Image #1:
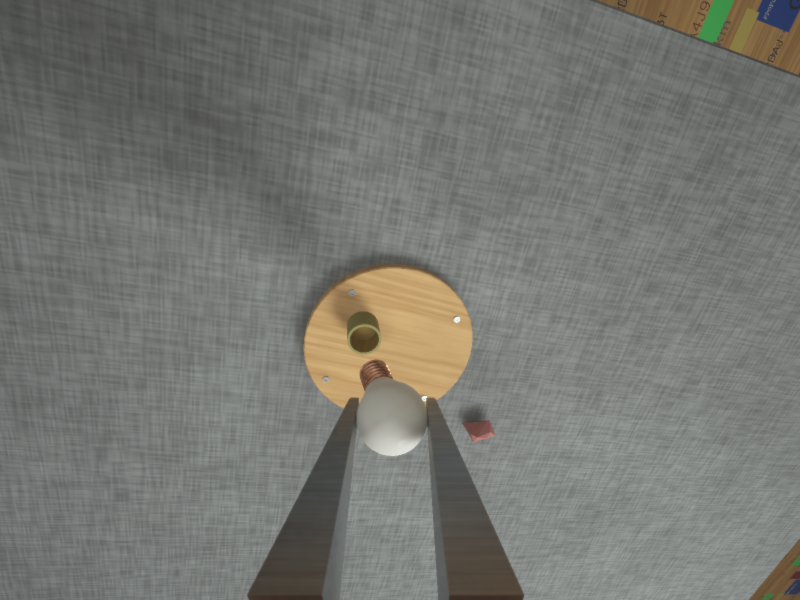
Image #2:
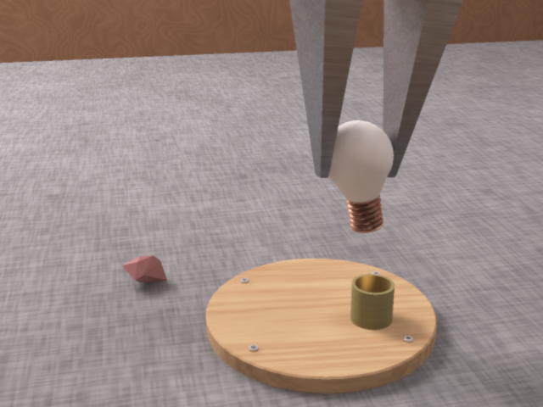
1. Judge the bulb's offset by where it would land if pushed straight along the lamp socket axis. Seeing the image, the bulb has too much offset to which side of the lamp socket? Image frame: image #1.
The right
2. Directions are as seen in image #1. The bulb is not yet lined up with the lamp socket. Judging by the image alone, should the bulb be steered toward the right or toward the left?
Toward the left
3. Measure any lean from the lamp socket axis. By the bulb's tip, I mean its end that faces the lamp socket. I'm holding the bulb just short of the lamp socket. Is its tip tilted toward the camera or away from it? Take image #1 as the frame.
Toward the camera.
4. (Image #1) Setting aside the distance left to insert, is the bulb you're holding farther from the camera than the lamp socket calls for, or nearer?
Farther
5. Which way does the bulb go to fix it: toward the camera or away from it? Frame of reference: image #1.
Toward the camera, 3.2 mm.
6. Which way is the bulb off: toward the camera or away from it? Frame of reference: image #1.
Away from the camera, 3.2 mm.
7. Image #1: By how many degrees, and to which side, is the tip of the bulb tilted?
9° to the left
